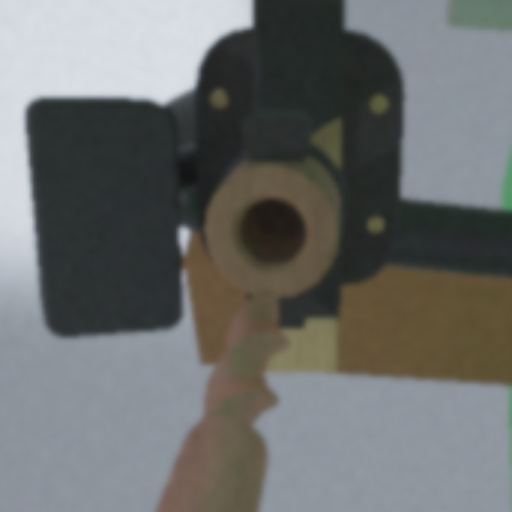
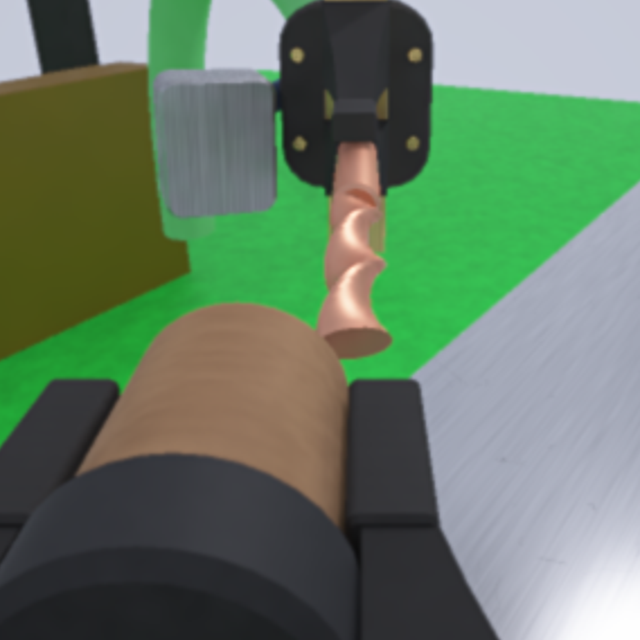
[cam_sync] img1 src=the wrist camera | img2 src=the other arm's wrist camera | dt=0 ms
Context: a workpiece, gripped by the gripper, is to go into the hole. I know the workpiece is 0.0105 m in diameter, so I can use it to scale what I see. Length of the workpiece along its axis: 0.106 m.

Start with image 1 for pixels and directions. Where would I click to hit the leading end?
x=265, y=317
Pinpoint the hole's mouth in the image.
x=272, y=233
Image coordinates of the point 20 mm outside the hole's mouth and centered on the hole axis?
x=263, y=256
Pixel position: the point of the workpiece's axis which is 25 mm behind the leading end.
x=251, y=363
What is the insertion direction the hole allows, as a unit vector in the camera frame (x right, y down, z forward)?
[-0.03, -0.34, 0.94]
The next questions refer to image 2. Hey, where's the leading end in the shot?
x=353, y=343
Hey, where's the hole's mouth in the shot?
x=243, y=396
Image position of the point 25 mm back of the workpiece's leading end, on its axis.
x=355, y=269
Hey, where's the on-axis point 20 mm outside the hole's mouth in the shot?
x=265, y=318
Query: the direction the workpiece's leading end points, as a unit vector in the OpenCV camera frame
[0.00, 0.33, -0.94]
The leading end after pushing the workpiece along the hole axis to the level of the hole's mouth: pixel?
x=353, y=392
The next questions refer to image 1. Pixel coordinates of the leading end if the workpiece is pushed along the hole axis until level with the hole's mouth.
x=270, y=300
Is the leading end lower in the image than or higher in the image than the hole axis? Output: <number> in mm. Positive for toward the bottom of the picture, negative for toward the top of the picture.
12.8
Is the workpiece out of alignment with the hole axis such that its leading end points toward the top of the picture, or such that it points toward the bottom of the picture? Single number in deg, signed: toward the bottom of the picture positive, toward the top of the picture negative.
0
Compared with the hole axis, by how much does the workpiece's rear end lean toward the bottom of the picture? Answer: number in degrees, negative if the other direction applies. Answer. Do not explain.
0
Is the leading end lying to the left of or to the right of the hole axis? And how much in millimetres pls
0.9 mm left
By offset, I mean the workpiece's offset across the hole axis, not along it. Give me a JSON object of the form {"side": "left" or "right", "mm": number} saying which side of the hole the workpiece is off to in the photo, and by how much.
{"side": "left", "mm": 0.9}
